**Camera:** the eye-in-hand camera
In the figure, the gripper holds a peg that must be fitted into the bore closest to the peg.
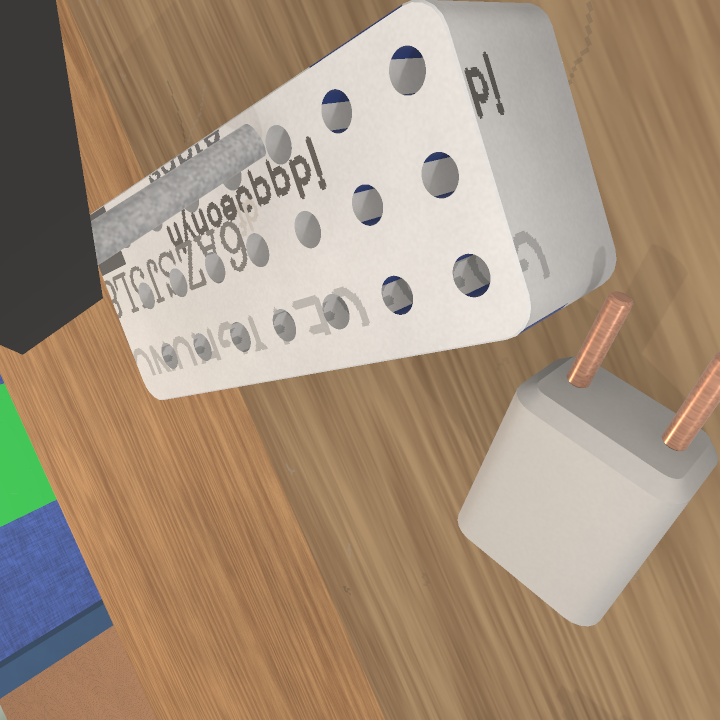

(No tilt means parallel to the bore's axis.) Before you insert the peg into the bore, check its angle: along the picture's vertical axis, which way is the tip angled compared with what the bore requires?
Up

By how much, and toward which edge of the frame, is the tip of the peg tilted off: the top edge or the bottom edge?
21° toward the top edge

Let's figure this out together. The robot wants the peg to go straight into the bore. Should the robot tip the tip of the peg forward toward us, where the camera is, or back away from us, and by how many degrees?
Back away from us, 18 degrees.

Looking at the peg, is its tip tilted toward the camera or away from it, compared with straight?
toward

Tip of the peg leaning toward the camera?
Yes

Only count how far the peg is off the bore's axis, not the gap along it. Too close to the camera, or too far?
Too far.

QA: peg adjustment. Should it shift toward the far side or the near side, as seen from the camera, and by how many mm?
Near side, 2.4 mm

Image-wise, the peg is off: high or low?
High
